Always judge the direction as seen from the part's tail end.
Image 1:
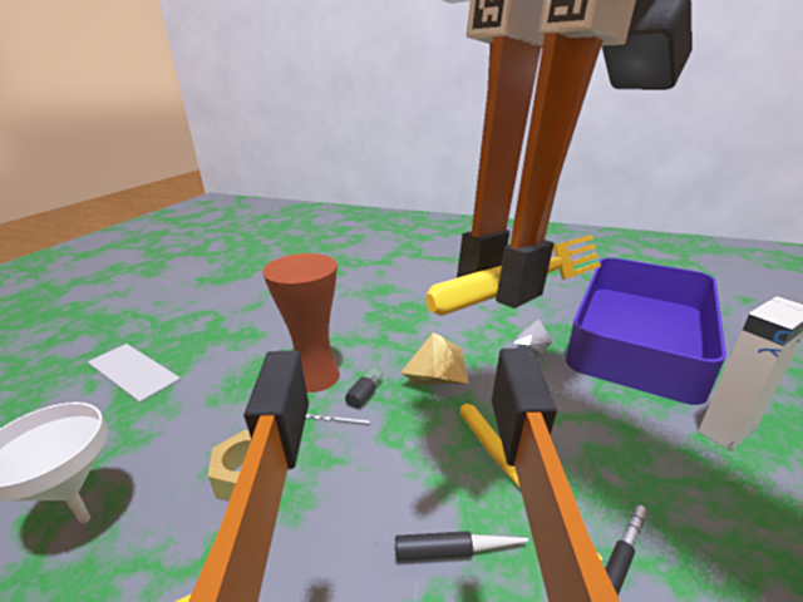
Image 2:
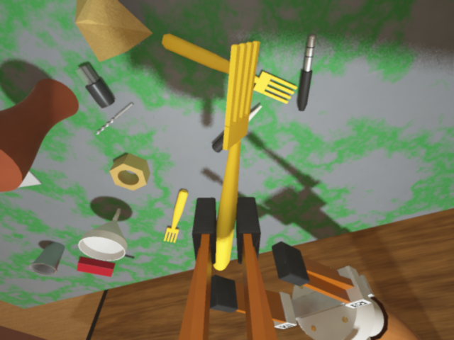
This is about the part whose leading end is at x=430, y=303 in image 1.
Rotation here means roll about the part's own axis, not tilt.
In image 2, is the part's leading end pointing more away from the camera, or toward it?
Away
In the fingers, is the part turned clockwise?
Yes
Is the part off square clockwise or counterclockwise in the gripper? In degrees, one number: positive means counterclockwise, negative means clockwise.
-30.1
